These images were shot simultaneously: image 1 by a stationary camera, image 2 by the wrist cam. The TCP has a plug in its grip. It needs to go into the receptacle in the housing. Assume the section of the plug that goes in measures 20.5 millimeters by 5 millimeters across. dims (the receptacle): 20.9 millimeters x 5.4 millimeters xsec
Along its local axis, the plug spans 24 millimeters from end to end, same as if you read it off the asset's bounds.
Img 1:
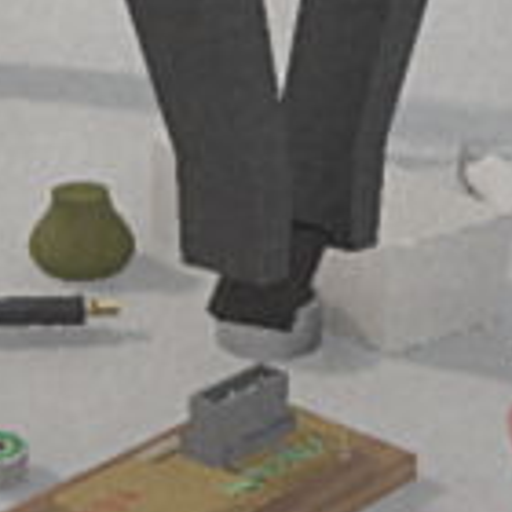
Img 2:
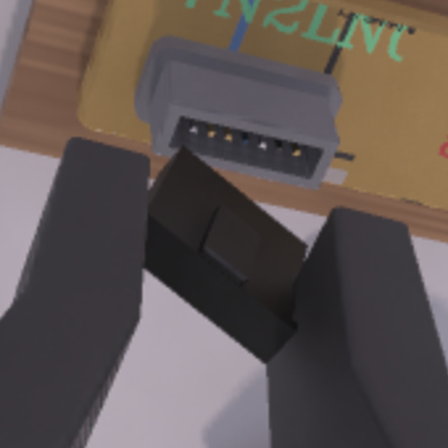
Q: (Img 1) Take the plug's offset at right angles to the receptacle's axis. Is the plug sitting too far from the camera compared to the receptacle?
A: Yes
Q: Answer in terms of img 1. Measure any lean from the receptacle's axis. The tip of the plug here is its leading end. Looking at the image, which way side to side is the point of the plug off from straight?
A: Left
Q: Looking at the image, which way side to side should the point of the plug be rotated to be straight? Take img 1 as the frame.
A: Right
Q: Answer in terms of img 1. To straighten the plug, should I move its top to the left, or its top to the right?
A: Top to the left
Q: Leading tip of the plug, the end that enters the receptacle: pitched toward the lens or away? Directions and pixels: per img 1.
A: Toward the lens
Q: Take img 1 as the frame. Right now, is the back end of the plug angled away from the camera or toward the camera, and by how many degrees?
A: Away from the camera, 6.6 degrees
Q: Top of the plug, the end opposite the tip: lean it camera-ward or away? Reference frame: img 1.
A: Camera-ward
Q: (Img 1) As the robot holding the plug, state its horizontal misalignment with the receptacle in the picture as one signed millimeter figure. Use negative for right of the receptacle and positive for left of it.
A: -2 mm
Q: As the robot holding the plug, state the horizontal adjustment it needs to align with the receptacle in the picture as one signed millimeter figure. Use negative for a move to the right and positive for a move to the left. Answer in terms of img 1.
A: +2 mm
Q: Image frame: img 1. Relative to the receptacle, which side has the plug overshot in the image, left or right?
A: Right
